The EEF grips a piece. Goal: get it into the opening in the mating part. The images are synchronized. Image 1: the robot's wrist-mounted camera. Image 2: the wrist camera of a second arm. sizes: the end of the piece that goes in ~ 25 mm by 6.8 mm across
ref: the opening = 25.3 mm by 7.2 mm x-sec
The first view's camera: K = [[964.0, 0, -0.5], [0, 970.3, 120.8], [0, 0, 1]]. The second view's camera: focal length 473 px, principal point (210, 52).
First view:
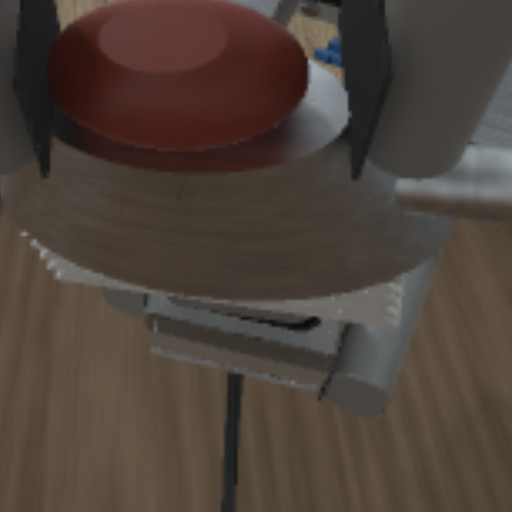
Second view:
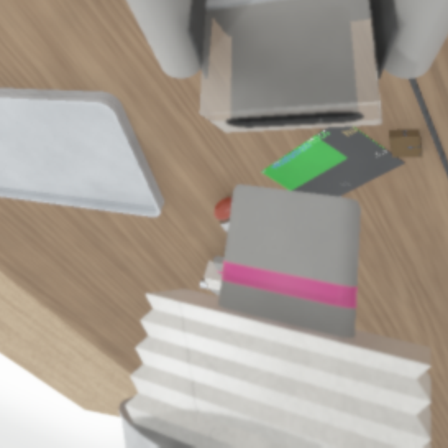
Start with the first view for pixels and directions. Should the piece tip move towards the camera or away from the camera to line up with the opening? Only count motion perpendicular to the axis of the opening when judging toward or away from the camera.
away
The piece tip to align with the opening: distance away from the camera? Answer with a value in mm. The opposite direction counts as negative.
5
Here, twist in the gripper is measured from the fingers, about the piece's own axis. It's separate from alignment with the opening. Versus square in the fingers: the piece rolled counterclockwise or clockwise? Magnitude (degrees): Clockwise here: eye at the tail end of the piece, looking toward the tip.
clockwise, 9°
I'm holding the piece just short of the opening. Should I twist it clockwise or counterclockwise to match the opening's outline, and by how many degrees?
Clockwise, 2 degrees.
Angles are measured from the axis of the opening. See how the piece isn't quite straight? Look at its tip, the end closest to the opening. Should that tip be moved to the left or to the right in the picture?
Left
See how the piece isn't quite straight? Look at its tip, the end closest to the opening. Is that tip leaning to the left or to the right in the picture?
Right
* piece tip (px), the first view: (238, 295)
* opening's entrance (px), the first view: (245, 294)
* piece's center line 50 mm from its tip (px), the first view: (198, 162)
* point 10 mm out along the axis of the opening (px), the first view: (248, 276)
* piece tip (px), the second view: (294, 192)
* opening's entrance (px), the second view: (292, 120)
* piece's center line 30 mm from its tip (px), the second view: (278, 369)
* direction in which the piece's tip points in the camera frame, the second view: [0.16, -0.93, 0.33]
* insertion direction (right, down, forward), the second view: [0.04, -0.92, 0.38]
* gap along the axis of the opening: 13 mm
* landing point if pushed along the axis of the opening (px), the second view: (292, 126)
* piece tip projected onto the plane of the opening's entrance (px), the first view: (236, 318)
